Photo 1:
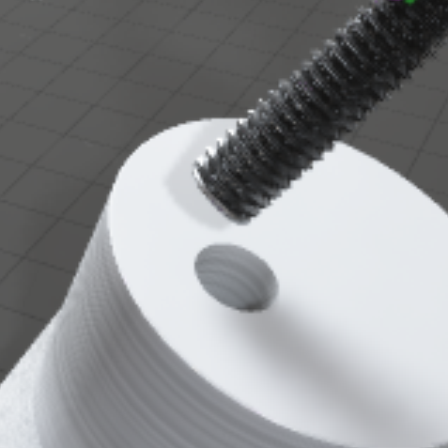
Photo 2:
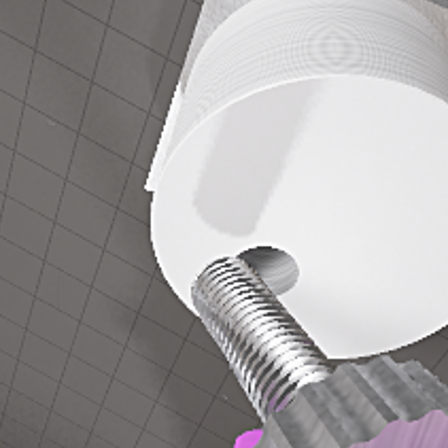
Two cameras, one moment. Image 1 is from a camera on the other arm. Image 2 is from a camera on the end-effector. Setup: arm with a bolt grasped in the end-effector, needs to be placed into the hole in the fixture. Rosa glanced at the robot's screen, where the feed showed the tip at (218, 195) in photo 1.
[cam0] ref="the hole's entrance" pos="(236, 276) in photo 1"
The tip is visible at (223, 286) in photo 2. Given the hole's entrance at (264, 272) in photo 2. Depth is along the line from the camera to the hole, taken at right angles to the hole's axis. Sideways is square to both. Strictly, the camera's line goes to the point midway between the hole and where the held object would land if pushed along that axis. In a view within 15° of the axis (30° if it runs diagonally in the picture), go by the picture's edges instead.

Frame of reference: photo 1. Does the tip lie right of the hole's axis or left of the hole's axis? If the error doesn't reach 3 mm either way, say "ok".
left
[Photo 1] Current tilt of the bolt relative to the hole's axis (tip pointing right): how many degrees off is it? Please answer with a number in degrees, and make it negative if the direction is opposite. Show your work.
Tip at (218, 195)
30 mm back along its center line: (342, 83)
If it were straight, that would be at (286, 68)
The difference has a component of 56.0 px right
At about 5.86 px/mm, that's 56.0 / 5.86 = 9.6 mm
Its rear end leans asin(9.6 / 30) = 19° that way, so its tip points left
Answer: -19
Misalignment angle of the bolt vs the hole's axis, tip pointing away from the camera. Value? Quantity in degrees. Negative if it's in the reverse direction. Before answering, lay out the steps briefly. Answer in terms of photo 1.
If it were straight, the bolt would be seen about 52° from end-on
It's seen about 74° from end-on
Its rear end leans 74 - 52 = 22° away from the camera, so its tip points toward the camera
Answer: -22
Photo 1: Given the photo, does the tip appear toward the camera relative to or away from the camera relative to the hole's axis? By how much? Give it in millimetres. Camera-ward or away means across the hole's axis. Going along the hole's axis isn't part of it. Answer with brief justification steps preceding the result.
Photo 1: tip at (218, 195), hole at (236, 276)
Photo 2: tip at (223, 286), hole at (264, 272)
Let g be the gap along the axis, d the offset away from photo 1's camera, and s the offset to the right in photo 1
s ≈ -10.5 mm
In photo 1 it looks 11.4 mm out along the axis: 0.76 g + 0.65 d + 0.02 s = 11.4
In photo 2 it looks 3.6 mm out along the axis: 0.68 g - 0.71 d + 0.18 s = 3.6
Solving: g = 12.0 mm, d = 3.8 mm
Answer: away, 3.8 mm
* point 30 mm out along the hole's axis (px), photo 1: (304, 162)
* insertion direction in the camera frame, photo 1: [-0.28, 0.63, 0.72]
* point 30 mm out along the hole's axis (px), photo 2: (258, 367)
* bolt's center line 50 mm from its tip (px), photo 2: (317, 419)
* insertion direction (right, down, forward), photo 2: [-0.05, -0.59, 0.81]
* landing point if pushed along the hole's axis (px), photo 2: (227, 251)
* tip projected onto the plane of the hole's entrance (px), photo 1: (195, 239)
